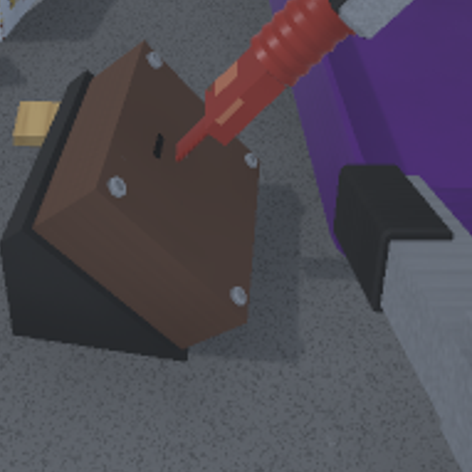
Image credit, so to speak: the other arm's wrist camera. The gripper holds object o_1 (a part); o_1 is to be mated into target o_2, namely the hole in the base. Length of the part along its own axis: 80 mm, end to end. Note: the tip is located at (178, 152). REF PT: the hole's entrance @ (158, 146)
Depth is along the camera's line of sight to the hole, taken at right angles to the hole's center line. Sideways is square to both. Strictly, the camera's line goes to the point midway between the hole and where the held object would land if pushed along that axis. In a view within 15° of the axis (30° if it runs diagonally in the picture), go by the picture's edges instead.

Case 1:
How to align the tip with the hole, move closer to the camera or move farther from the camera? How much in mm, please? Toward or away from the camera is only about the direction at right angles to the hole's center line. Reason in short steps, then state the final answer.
Tip at (178, 152), hole at (158, 146)
Gap along the axis ≈ 2.8 mm
Pushed straight in, it lands at (171, 157)
Its miss has a component of 4.6 px farther from the camera
Scale that way ≈ 1.74 px/mm
Offset = 4.6 / 1.74 = 2.6 mm
Answer: closer, 2.6 mm
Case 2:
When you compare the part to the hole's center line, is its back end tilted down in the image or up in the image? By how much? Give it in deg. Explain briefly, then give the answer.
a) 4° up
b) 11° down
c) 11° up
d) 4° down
Tip at (178, 152)
50 mm back along its center line: (304, 30)
If it were straight, that would be at (326, 62)
The difference has a component of 38.3 px up in the image
At about 3.96 px/mm, that's 38.3 / 3.96 = 9.7 mm
Its back end leans asin(9.7 / 50) = 11° that way, so its tip points down in the image
Answer: c
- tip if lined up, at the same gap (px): (166, 141)
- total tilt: 11°
